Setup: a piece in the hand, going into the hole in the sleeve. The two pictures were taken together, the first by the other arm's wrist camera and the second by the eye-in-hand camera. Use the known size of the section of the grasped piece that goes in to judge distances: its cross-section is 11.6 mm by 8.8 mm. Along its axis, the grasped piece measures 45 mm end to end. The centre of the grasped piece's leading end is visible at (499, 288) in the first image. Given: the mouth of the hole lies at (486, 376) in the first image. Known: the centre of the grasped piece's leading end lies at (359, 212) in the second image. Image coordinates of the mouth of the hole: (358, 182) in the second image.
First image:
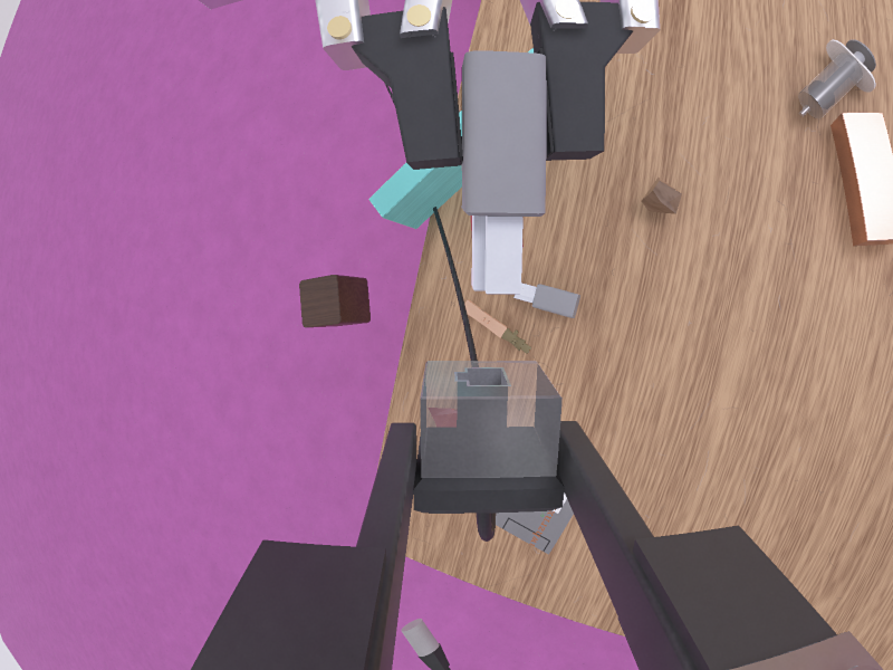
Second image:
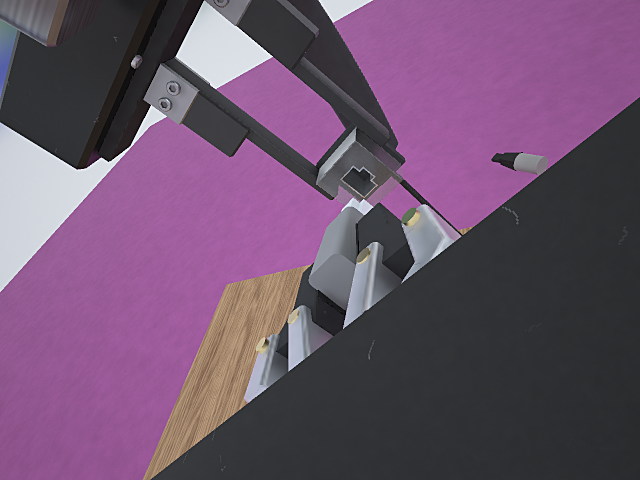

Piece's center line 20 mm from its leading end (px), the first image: (501, 187)
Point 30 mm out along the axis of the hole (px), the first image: (488, 224)
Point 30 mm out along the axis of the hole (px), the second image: (356, 221)
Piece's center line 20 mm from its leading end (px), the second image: (353, 239)
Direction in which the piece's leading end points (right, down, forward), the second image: [0.17, -0.51, 0.84]
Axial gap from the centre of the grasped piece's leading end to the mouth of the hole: 17.4 mm
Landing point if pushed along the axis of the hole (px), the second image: (360, 191)
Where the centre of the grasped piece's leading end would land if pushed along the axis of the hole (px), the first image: (498, 372)

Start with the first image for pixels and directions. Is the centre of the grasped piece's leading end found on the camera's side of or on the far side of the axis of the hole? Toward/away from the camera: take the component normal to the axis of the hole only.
Far side

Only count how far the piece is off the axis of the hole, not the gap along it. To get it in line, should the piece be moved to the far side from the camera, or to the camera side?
To the camera side, 3.3 mm.

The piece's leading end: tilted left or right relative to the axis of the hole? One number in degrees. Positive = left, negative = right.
0

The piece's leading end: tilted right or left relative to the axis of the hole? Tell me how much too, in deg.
0°

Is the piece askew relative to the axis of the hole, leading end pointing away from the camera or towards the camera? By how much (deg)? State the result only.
6° away
